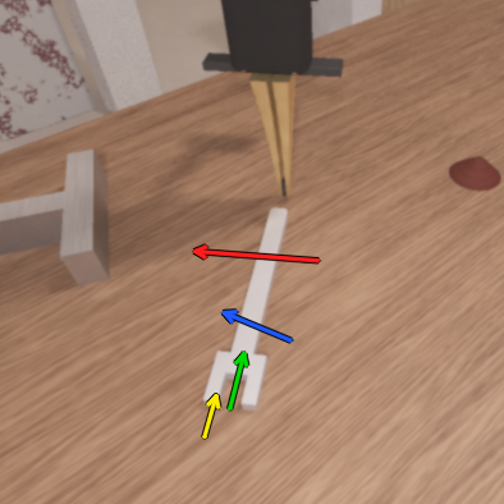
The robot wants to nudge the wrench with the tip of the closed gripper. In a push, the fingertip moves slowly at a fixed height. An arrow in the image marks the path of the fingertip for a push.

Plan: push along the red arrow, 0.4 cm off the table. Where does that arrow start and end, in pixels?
From (317, 260) to (195, 251)

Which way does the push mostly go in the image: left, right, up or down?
left

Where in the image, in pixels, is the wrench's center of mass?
(257, 300)

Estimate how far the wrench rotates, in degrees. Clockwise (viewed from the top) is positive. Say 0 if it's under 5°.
-40
